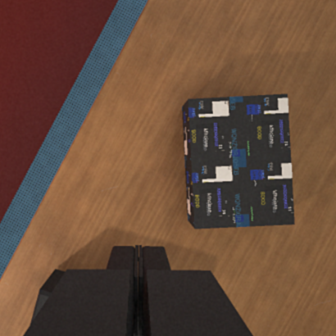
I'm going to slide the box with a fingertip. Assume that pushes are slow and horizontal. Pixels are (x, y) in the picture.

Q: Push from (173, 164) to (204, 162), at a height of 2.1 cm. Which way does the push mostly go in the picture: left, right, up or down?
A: right

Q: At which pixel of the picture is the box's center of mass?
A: (234, 161)

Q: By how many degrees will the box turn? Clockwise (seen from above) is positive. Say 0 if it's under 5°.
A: 0
